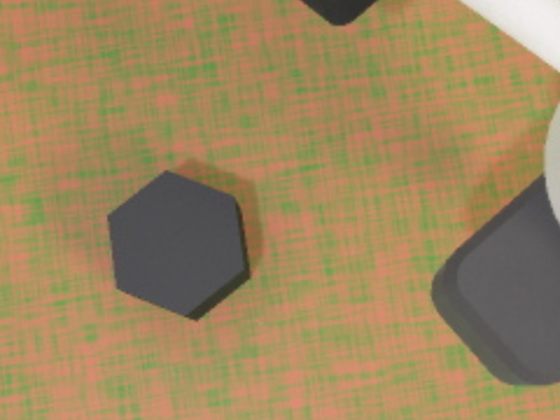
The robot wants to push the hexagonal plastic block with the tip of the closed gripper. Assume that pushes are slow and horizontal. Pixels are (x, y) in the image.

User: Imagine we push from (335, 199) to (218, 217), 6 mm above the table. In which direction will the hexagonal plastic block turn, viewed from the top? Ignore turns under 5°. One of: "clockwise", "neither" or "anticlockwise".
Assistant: anticlockwise
